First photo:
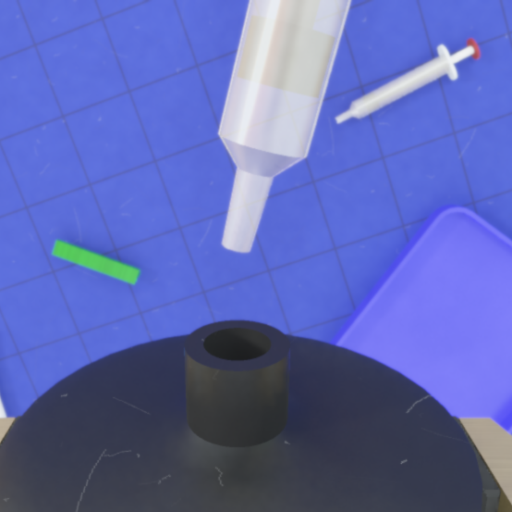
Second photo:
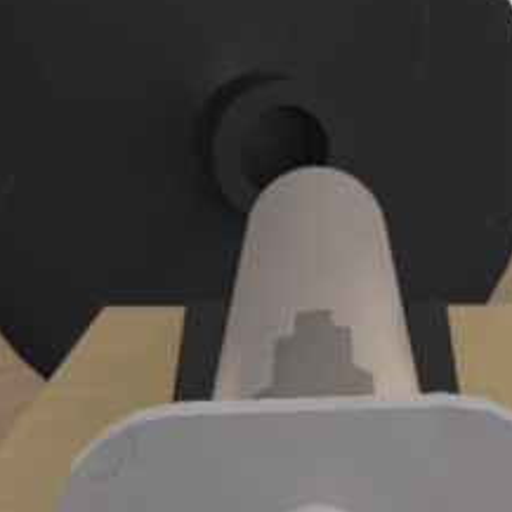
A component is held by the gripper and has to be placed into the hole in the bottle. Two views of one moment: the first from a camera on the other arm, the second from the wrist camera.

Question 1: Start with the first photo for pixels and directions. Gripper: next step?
Tilt the component's rear end 14 deg left and 3 deg toward the camera, pivoting on its leading end. Move the component 3 mm toward the camera. Then slide it straight in.
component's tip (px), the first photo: [236, 247]
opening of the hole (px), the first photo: [237, 343]
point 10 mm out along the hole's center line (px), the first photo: [237, 262]
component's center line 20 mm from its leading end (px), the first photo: [283, 65]
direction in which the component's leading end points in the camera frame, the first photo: [-0.24, 0.92, 0.31]
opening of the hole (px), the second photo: [284, 151]
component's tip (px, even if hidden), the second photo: [316, 203]
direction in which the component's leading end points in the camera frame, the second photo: [-0.02, -0.01, 1.00]
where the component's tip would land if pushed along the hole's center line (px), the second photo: [285, 185]
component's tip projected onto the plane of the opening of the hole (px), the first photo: [235, 331]
